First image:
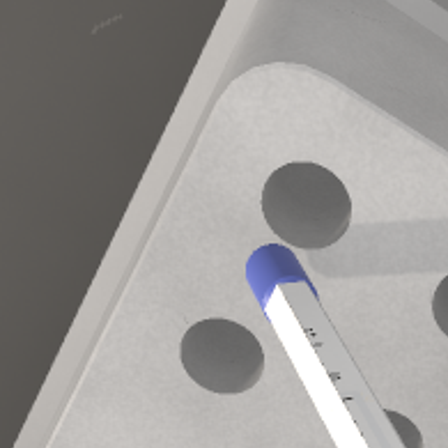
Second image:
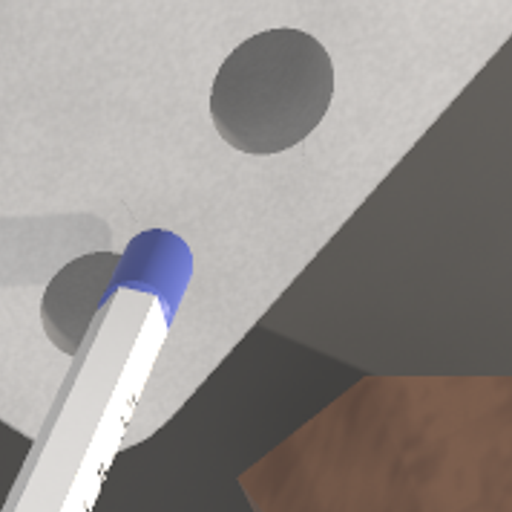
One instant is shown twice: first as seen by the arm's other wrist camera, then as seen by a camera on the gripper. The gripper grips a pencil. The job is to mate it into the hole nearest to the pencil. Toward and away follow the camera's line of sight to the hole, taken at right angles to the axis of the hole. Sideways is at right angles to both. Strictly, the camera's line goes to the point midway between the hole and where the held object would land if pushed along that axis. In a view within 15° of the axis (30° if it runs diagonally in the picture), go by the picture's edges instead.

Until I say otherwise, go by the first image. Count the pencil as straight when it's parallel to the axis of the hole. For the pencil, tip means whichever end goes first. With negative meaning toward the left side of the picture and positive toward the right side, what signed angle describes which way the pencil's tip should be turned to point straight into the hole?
+18°
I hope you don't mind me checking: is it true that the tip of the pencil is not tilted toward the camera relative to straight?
Yes
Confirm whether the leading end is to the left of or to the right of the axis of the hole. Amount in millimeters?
2.7 mm left
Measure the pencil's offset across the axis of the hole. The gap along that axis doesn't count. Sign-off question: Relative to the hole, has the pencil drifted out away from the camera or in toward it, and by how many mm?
Out away from the camera, 9.4 mm
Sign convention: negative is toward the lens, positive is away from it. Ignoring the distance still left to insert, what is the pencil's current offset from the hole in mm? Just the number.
9.4
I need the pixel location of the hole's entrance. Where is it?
(306, 206)
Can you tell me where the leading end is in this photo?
(271, 268)
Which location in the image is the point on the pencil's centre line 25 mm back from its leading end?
(310, 338)
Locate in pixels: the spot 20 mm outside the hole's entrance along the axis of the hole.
(291, 265)
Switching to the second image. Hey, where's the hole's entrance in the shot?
(96, 306)
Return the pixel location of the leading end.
(159, 260)
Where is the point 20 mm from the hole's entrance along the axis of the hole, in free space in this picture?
(116, 394)
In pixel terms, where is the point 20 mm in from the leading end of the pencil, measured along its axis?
(119, 347)
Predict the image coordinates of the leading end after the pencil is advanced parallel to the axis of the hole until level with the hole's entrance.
(154, 243)
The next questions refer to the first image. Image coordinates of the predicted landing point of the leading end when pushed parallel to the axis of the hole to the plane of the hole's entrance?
(274, 256)
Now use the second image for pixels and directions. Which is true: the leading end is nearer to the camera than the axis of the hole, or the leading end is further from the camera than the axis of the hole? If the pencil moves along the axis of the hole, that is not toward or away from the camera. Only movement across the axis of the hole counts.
nearer
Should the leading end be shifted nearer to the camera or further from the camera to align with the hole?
further
